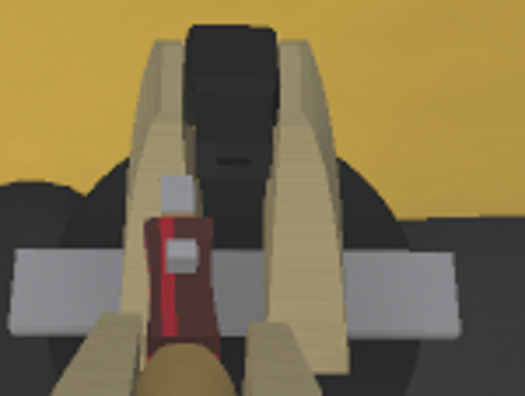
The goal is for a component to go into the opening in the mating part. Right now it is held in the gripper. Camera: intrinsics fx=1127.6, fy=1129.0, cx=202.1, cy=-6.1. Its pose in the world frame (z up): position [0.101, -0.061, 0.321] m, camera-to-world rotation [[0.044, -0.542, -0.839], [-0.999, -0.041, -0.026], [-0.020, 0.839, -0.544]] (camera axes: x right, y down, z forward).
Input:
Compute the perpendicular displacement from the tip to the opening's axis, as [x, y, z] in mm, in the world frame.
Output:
[-0.7, -7.3, 0.3]
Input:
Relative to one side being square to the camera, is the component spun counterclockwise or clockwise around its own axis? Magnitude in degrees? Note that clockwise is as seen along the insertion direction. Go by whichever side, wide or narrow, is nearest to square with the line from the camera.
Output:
Unclear from this view: probably between 31.0° clockwise and 5.0° counterclockwise. I'd look again from closer, or from another side.
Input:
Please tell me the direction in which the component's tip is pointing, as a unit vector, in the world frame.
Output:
[-0.24, 0.05, -0.97]
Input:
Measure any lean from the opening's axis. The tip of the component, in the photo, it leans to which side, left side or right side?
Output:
left
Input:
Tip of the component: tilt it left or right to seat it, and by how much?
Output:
Right by 2.6°
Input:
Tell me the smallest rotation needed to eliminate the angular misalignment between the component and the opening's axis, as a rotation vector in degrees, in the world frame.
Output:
[-3, 7, 1]
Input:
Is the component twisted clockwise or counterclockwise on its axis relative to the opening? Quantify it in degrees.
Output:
Unclear from this view: somewhere between 16.0° clockwise and 19.0° counterclockwise. A closer look or another angle would help.
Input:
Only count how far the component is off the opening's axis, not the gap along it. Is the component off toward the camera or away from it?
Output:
toward
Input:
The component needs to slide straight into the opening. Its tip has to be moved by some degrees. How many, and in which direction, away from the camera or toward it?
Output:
6.8 degrees, away from the camera.
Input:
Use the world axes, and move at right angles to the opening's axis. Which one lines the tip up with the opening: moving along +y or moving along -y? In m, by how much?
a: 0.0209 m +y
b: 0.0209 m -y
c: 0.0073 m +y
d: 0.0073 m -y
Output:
d
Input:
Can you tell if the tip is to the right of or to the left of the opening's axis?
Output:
Left
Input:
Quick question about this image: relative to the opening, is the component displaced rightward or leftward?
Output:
It's displaced leftward.
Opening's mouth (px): [233, 161]
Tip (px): [176, 177]
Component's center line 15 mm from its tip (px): [180, 282]
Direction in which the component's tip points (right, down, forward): [-0.05, -0.68, 0.73]
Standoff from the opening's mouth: 0.0038 m
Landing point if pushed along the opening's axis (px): [177, 155]
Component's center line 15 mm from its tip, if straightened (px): [173, 273]
